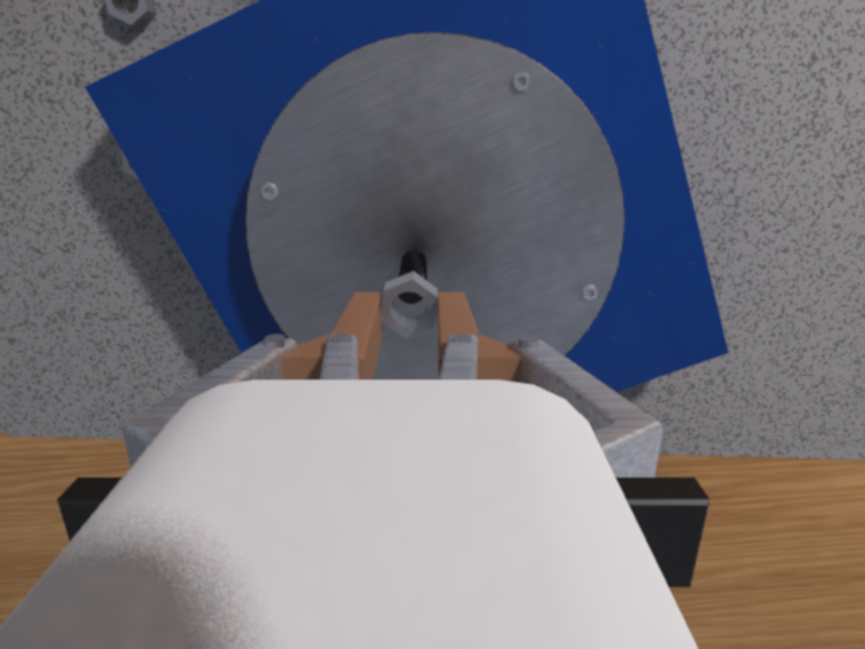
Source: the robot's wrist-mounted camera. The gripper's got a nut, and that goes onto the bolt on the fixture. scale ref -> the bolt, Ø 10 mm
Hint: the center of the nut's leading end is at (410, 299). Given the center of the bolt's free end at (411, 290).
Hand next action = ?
It's lined up and straight, so push it straight on.
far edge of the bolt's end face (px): (409, 304)
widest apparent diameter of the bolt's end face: 30 px
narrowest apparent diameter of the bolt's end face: 28 px
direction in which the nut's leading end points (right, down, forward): [0.00, -0.37, 0.93]
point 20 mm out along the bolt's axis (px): (408, 312)
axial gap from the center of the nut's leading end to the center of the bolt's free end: 9.6 mm
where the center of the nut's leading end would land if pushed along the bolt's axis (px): (411, 289)
